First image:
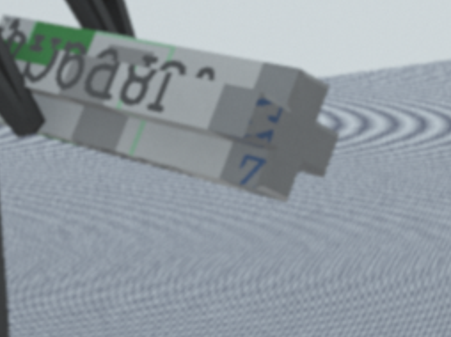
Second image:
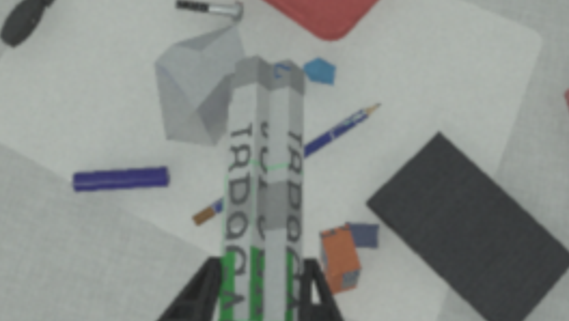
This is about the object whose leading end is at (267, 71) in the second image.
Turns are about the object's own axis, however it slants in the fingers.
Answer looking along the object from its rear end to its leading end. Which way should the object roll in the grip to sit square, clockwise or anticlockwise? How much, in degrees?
30° clockwise
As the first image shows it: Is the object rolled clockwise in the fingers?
yes
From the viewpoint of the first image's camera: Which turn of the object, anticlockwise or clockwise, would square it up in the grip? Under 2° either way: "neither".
anticlockwise
